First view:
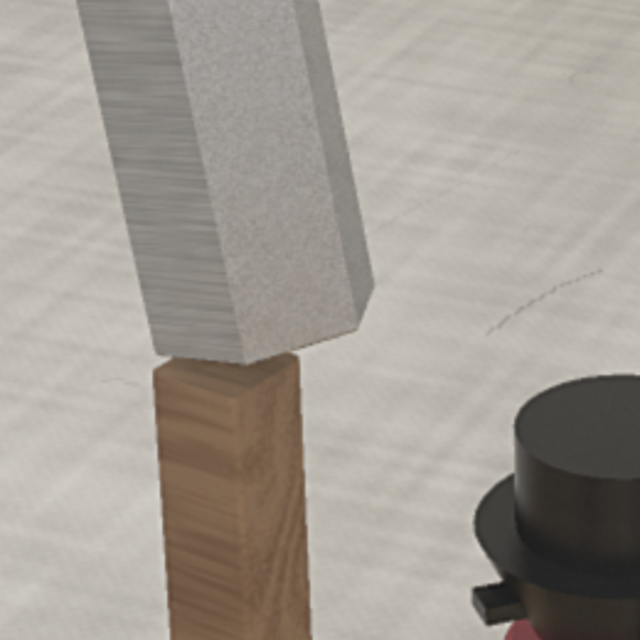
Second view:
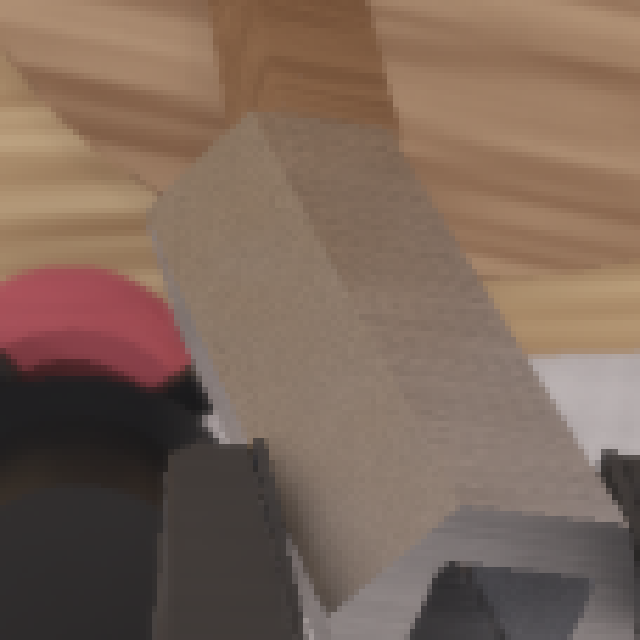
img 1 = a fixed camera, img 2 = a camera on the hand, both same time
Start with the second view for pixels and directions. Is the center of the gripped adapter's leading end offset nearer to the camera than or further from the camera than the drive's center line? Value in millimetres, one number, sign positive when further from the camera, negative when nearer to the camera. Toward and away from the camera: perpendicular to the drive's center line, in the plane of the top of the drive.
1.5
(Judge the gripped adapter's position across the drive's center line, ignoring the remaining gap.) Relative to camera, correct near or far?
Near
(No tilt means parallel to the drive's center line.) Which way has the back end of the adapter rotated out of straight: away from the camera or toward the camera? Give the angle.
Away from the camera, 4°
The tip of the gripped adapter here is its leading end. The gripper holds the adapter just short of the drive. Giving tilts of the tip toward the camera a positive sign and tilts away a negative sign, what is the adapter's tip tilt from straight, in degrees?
+4°
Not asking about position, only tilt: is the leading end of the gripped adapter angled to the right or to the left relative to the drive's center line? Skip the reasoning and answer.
left
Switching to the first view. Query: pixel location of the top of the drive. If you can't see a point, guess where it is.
x=226, y=364
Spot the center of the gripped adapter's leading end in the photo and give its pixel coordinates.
x=267, y=322
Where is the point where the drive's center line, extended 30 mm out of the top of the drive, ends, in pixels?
x=208, y=45
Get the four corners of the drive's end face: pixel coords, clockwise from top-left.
x=148, y=372, x=217, y=330, x=302, y=356, x=235, y=399
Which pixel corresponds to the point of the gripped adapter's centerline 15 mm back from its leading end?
x=233, y=161
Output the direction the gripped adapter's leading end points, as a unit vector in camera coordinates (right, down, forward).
[0.16, 0.93, 0.32]
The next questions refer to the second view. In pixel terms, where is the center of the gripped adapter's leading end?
x=278, y=225
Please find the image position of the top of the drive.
x=319, y=173
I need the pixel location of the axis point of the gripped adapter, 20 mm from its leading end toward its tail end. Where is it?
x=358, y=379
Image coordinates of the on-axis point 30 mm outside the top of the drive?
x=364, y=396
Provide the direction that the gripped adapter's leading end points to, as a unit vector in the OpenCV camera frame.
[-0.07, -0.57, 0.82]
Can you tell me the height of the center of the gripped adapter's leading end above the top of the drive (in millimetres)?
3.5
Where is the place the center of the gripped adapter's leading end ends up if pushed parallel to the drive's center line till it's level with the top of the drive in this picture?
x=274, y=201
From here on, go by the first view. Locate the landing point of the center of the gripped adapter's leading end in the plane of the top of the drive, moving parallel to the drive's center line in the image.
x=269, y=358
